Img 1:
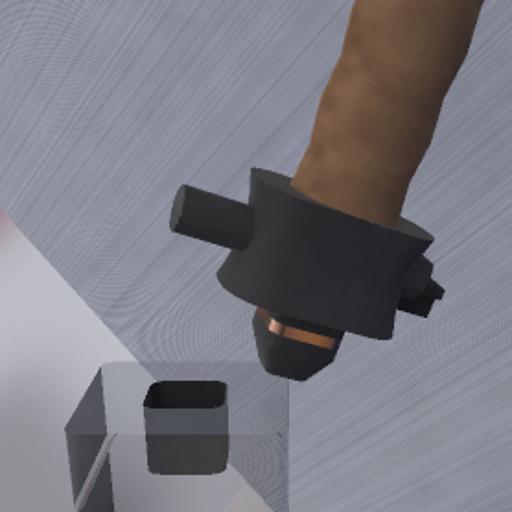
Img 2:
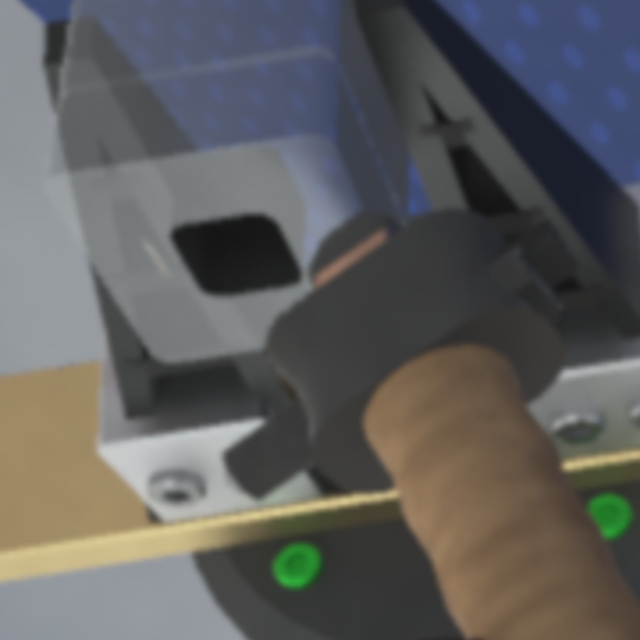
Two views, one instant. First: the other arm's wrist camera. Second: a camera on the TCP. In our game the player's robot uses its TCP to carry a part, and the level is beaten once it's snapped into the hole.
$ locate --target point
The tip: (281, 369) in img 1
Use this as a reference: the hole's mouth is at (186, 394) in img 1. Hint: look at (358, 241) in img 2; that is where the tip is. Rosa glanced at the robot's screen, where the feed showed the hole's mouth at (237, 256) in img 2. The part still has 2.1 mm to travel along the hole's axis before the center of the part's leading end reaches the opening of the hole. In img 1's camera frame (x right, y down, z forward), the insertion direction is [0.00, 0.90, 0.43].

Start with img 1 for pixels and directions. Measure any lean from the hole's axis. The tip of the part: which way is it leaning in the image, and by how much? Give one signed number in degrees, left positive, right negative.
20°
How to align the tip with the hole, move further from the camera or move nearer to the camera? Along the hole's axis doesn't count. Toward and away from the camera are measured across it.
nearer
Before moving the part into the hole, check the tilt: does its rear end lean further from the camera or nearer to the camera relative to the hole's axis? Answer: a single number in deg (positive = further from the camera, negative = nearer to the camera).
-2
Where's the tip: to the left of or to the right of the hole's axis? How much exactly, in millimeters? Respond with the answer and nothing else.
right, 9.7 mm
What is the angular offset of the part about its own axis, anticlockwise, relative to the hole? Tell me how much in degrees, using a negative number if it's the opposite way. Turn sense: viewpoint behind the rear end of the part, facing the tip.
15
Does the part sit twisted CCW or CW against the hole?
It sits twisted 15° CCW.
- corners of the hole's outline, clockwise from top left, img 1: (152, 380), (228, 380), (223, 408), (140, 408)
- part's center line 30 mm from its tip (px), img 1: (398, 62)
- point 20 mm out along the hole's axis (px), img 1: (175, 187)
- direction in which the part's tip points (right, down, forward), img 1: [-0.34, 0.84, 0.42]
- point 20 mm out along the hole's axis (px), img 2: (221, 472)
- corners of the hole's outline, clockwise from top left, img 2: (162, 227), (271, 209), (309, 284), (205, 300)
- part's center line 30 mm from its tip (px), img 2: (510, 540)
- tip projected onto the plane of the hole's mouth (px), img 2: (358, 220)
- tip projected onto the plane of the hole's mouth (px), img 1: (281, 388)
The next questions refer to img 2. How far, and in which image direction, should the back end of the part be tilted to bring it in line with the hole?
19° to the left
